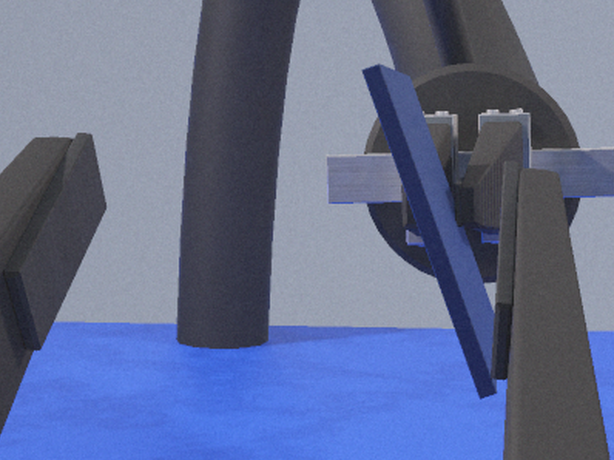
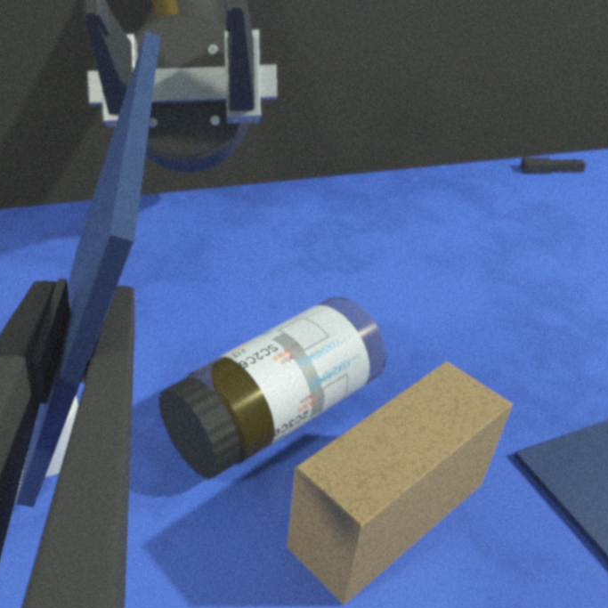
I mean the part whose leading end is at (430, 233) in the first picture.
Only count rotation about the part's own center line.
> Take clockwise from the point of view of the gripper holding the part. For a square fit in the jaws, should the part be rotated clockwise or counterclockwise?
Counterclockwise

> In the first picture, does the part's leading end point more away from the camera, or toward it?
Toward

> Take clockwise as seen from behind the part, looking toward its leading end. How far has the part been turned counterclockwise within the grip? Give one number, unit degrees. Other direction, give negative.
-18

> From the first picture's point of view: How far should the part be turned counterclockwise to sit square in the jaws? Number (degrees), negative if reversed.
-18
